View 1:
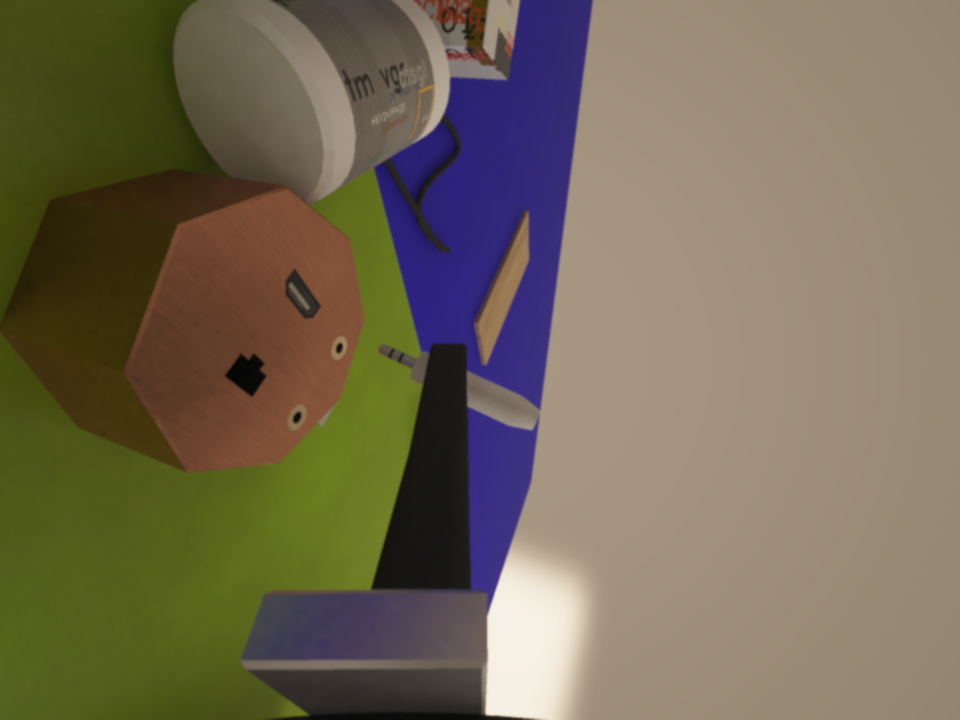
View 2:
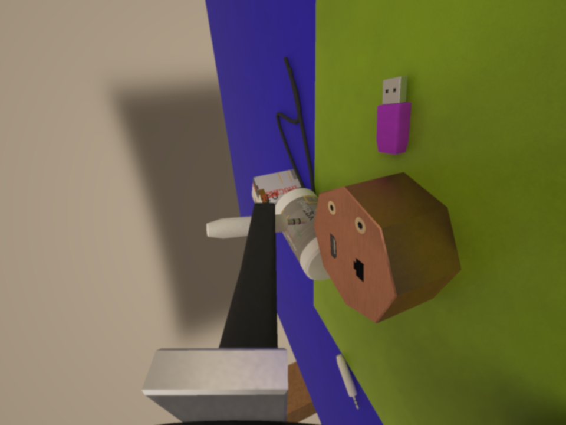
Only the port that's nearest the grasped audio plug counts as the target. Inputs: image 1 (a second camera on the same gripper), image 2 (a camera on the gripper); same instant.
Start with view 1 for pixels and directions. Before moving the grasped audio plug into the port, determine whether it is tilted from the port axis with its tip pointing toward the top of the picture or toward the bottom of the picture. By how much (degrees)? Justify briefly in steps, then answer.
Tip at [379, 347]
50 mm back along its center line: [520, 413]
If it were straight, that would be at [528, 386]
The difference has a component of 28.1 px toward the bottom of the picture
At about 3.31 px/mm, that's 28.1 / 3.31 = 8.5 mm
Its rear end leans asin(8.5 / 50) = 10° that way, so its tip points toward the top of the picture
=> 10 degrees up
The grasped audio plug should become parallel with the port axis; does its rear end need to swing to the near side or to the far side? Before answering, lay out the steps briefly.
If it were straight, the grasped audio plug would be seen about 61° from end-on
It's seen about 70° from end-on
Its rear end leans 70 - 61 = 9° to the far side, so its tip points to the near side
=> Near side
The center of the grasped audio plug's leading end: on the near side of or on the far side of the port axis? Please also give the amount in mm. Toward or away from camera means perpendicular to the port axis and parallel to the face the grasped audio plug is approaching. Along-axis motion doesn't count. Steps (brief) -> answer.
View 1: tip at [379, 347], port at [339, 348]
View 2: tip at [305, 220], port at [331, 207]
Let g be the gap along the axis, d the offset away from view 1's camera, and s the offset downward in view 1
s ≈ -3.5 mm
In view 1 it looks 12.0 mm out along the axis: 0.83 g + 0.56 d + 0.01 s = 12.0
In view 2 it looks 3.3 mm across the axis (down is positive): -1.0 d + 0.02 s = 3.3
Solving: g = 16.8 mm, d = -3.4 mm
=> 3.4 mm to the near side
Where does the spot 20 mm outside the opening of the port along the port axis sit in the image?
[390, 361]
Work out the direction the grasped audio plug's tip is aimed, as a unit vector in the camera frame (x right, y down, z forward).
[-0.90, -0.41, 0.12]
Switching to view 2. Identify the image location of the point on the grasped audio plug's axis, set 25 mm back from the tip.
[265, 224]
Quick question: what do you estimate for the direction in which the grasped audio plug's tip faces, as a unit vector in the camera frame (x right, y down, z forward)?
[0.90, -0.07, 0.43]
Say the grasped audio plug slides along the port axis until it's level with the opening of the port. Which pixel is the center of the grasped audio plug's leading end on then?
[330, 213]
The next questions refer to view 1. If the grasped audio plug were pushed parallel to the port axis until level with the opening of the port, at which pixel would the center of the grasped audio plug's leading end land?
[336, 336]
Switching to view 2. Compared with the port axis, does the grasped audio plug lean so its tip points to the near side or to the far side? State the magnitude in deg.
10 degrees to the far side
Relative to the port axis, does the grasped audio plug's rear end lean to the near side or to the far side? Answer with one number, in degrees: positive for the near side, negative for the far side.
10
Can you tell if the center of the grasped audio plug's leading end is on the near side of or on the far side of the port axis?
Far side
